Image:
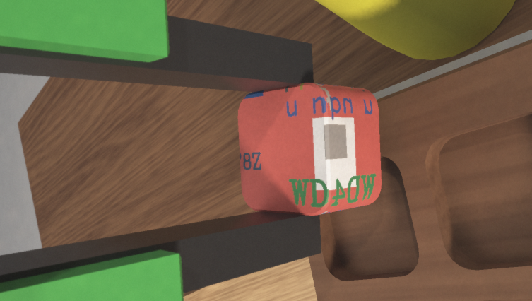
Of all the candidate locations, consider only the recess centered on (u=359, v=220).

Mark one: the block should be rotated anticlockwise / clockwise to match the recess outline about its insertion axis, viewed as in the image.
anticlockwise

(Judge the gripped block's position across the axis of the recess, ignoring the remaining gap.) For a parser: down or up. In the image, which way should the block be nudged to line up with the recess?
down

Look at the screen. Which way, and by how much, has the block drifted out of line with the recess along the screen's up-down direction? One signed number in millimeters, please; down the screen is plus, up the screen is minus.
-20 mm
